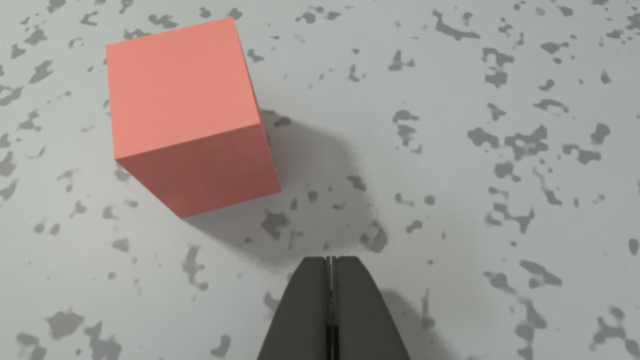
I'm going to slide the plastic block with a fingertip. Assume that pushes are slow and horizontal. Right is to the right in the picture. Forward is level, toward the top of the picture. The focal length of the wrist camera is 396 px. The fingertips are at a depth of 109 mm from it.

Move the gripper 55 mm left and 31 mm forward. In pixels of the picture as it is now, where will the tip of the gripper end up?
(151, 175)

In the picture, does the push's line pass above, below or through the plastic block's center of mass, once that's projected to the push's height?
Below it

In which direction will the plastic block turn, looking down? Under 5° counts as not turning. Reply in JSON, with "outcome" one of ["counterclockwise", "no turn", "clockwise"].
{"outcome": "clockwise"}
